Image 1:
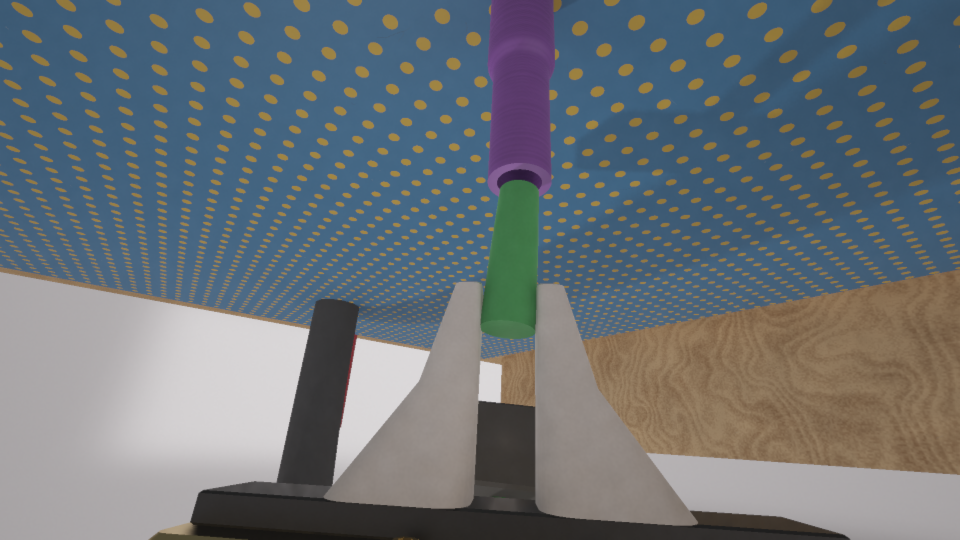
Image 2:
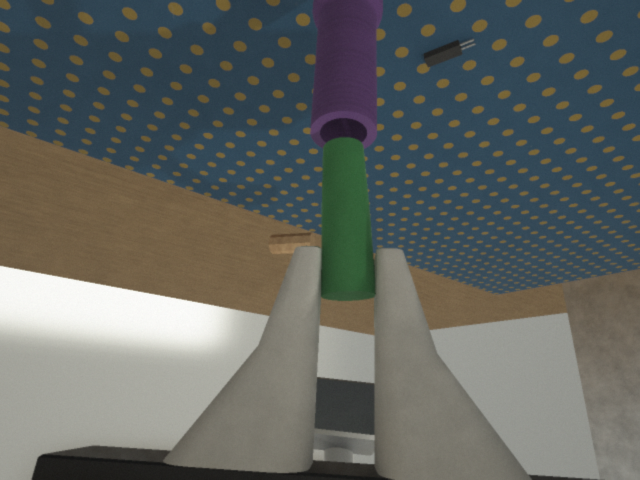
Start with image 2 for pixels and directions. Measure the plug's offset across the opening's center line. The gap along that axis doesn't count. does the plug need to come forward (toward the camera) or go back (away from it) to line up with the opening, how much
forward, 1.2 mm
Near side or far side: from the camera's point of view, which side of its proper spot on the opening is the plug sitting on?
Far side
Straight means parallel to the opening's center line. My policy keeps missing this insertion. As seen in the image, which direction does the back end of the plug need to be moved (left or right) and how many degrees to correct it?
Left, 4 degrees
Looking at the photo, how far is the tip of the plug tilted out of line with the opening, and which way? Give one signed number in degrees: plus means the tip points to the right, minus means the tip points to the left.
-4°
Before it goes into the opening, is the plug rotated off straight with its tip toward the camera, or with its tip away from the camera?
It's rotated with its tip toward the camera.
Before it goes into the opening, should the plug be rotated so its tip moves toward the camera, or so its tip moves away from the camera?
It should be rotated so its tip moves away from the camera.
